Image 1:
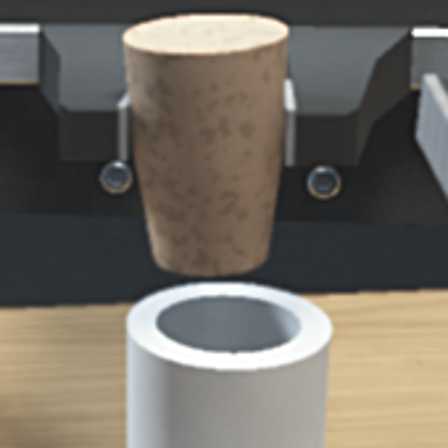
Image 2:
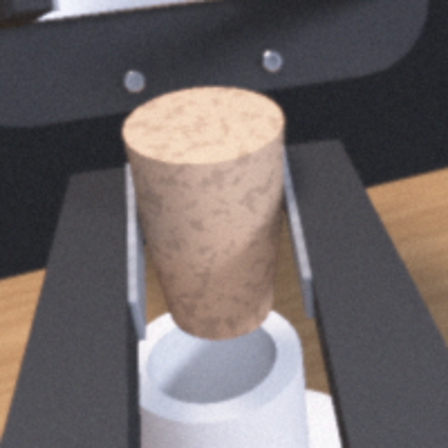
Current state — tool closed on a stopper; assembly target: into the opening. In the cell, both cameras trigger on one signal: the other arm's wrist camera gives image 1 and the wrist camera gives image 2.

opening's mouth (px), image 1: (228, 323)
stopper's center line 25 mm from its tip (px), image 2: (204, 134)
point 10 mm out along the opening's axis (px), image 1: (230, 244)

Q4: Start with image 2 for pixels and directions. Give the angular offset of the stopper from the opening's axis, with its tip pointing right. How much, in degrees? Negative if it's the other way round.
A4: -2
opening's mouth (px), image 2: (211, 357)
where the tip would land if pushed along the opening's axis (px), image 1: (209, 321)

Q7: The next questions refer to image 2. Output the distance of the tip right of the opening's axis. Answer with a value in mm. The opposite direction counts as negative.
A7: 2.2
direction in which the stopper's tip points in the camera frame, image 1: [0.07, 0.94, 0.34]
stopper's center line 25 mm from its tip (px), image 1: (205, 45)
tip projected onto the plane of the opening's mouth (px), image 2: (228, 356)
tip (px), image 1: (210, 254)
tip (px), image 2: (220, 306)

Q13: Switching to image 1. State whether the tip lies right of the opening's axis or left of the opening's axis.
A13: left
